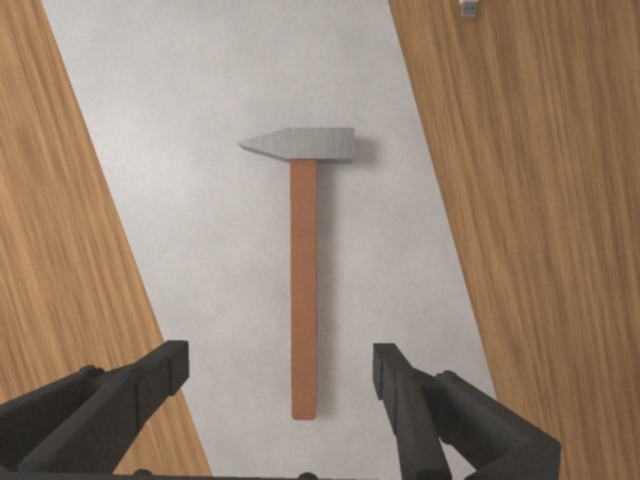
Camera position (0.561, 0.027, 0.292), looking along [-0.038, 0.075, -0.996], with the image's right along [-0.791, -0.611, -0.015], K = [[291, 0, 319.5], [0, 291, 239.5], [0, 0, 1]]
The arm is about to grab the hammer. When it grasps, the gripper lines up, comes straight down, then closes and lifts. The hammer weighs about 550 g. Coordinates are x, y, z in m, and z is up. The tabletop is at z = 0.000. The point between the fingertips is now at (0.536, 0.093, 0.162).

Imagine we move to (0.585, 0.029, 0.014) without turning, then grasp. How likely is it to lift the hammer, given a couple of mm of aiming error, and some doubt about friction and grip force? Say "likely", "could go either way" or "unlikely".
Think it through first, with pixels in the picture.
Open fingertips: (258, 201) and (348, 202)
Their height above the table: 0.014 m
Way in: clear.
The fingers overlap it by 0.007 m from their tips.
Width at the pads: 0.023 m
Once gripped, the pads press on it head-on.
Weight: about 550 g
Center of mass: (307, 167), 0.032 m horizontally from the middle of where it's gripped
The pads can hold that.
Answer: likely

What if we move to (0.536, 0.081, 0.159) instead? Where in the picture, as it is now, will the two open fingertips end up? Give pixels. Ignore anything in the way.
(206, 336) and (387, 338)

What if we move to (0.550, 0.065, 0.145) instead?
(214, 286) and (380, 288)

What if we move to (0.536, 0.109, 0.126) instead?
(202, 349) and (346, 351)

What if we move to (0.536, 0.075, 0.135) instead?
(230, 310) and (385, 312)
